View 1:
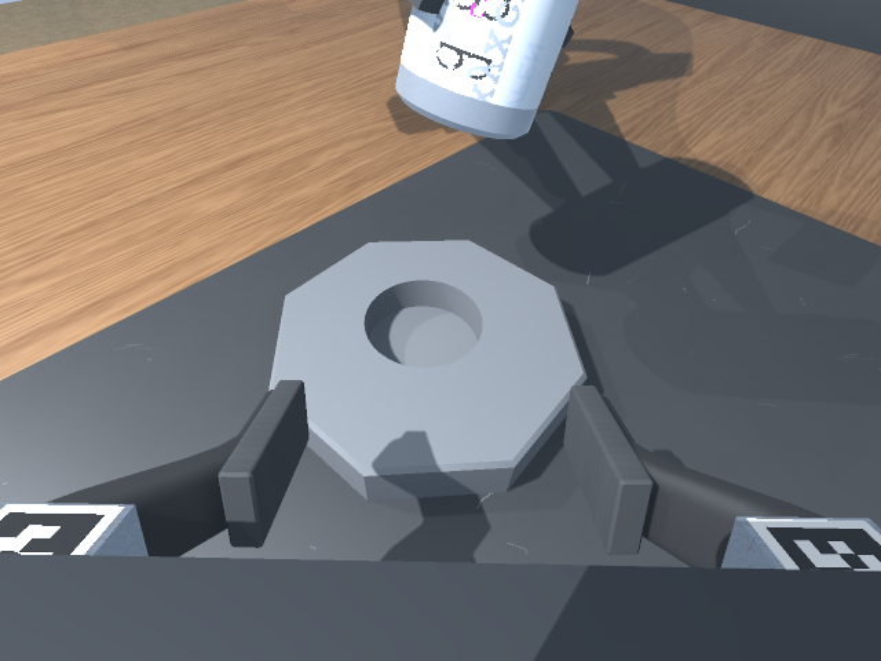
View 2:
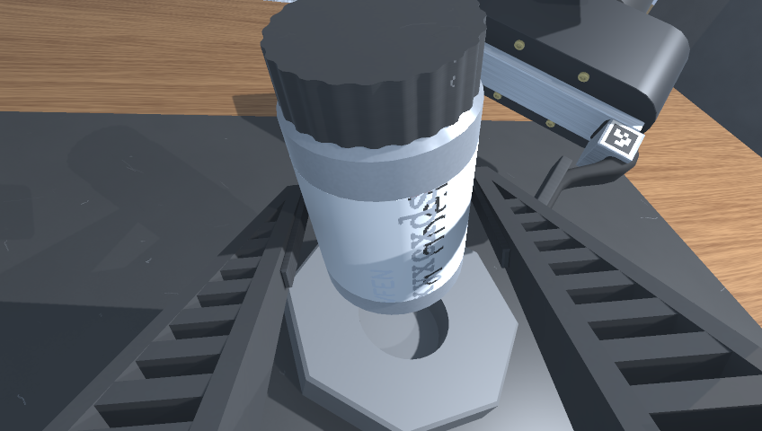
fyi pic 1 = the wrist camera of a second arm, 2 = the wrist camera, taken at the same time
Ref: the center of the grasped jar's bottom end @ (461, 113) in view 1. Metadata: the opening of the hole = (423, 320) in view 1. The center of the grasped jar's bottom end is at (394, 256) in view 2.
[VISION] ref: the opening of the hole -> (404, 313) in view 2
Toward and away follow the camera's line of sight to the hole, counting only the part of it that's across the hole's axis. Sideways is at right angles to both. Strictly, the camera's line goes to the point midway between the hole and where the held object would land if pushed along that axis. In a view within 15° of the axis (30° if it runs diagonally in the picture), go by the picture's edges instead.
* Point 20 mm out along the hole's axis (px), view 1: (424, 279)
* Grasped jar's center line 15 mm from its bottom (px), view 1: (477, 58)
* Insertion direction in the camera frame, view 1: [-0.04, 0.67, 0.74]
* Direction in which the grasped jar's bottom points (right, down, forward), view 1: [-0.27, 0.76, 0.58]
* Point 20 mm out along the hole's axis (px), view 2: (416, 290)
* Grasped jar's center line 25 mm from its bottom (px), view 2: (388, 201)
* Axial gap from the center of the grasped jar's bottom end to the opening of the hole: 64 mm
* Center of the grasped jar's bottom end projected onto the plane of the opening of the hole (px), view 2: (357, 345)
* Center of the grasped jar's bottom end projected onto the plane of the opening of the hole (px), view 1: (449, 273)
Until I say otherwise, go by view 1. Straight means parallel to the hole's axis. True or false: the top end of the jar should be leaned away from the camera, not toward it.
False
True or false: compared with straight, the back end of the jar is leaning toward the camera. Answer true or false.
false
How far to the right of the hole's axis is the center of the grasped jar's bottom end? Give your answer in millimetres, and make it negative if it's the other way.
9
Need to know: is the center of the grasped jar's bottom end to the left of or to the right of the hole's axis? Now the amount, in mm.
9 mm right
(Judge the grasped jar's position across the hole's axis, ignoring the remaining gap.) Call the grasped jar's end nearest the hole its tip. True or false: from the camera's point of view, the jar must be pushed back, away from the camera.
False
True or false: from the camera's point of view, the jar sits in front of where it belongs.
False
